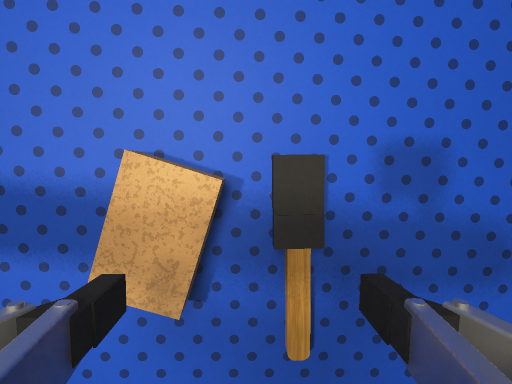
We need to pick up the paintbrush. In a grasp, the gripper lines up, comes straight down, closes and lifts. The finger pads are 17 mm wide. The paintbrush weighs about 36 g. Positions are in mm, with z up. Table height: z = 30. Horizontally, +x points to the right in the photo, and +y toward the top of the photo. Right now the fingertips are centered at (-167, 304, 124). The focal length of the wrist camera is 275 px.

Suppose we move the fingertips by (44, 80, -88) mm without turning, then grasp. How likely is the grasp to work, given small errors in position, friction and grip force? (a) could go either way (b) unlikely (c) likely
b

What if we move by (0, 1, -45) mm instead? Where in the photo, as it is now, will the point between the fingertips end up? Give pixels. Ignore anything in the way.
(245, 257)

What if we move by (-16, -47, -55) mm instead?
(221, 322)

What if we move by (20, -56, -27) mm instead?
(280, 362)

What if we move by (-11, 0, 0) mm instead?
(220, 292)

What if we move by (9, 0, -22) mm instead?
(262, 273)

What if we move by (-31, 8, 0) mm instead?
(175, 276)

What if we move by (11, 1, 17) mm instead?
(272, 308)

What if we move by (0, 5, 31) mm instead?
(244, 319)
